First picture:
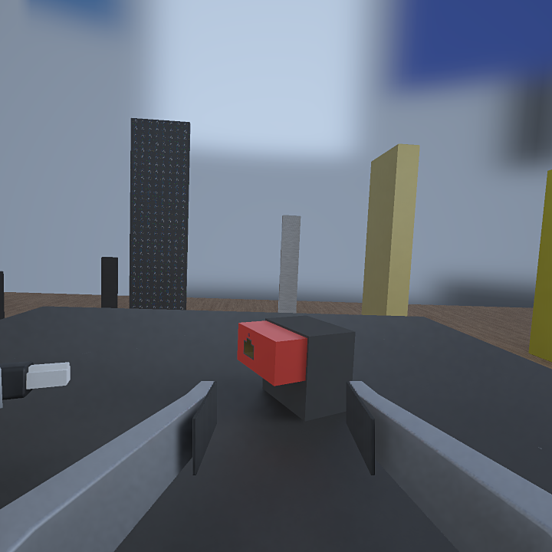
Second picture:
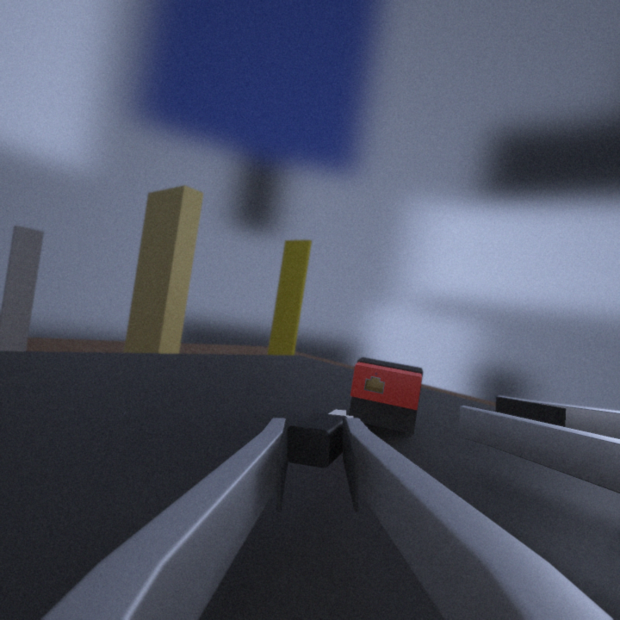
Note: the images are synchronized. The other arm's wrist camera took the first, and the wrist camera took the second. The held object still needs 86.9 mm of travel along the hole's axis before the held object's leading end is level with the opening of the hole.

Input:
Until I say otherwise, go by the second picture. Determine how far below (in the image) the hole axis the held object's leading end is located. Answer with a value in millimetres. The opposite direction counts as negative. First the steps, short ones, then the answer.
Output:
Tip at [340, 422], hole at [374, 386]
Gap along the axis ≈ 86.9 mm
Pushed straight in, it lands at [363, 390]
Its miss has a component of 4.8 px down in the image
Scale that way ≈ 1.48 px/mm
Offset = 4.8 / 1.48 = 3.2 mm
=> 3.2

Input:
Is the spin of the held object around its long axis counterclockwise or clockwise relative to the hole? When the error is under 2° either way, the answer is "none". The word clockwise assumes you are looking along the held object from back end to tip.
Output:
counterclockwise

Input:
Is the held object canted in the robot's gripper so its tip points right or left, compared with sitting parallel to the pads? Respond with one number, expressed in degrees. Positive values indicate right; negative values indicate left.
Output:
22

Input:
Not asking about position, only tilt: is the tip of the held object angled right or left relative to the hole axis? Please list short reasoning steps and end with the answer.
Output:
Tip at [340, 422]
30 mm back along its center line: [316, 439]
If it were straight, that would be at [326, 442]
The difference has a component of 9.9 px left
At about 2.61 px/mm, that's 9.9 / 2.61 = 3.8 mm
Its back end leans asin(3.8 / 30) = 7° that way, so its tip points right
=> right

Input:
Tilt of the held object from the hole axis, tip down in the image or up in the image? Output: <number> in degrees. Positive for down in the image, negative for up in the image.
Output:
1

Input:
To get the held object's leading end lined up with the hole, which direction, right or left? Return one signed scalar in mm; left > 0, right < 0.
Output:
-7.1

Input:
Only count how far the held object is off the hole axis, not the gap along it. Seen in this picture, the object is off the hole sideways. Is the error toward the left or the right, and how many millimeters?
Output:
Toward the left, 7.1 mm
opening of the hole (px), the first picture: [248, 349]
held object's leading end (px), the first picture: [68, 375]
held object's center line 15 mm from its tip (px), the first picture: [29, 378]
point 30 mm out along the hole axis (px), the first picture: [195, 355]
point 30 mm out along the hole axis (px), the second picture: [369, 393]
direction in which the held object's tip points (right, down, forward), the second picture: [0.38, 0.05, 0.92]
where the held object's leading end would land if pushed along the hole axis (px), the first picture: [243, 354]
